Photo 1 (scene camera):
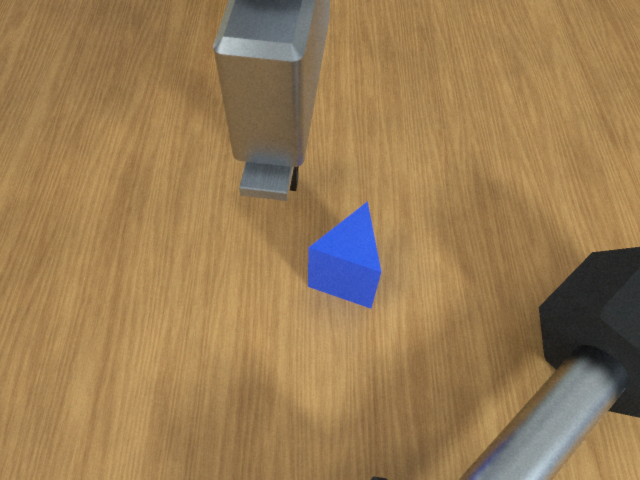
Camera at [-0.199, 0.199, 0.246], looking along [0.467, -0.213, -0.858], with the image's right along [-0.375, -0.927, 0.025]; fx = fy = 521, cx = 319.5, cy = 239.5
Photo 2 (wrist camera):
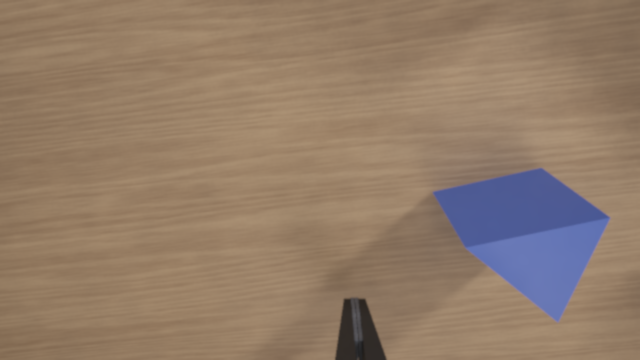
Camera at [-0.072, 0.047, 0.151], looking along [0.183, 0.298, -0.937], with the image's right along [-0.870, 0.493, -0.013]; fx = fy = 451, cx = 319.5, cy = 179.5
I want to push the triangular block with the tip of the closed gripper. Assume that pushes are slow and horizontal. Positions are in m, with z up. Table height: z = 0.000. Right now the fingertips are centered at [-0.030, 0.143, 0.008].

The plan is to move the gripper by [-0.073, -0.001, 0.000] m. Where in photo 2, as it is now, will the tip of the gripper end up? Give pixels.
[538, 217]

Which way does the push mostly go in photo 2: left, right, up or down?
right

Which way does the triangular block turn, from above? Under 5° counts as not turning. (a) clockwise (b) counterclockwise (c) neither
b

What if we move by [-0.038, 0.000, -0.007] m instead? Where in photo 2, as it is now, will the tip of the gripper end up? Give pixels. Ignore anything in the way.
[441, 253]
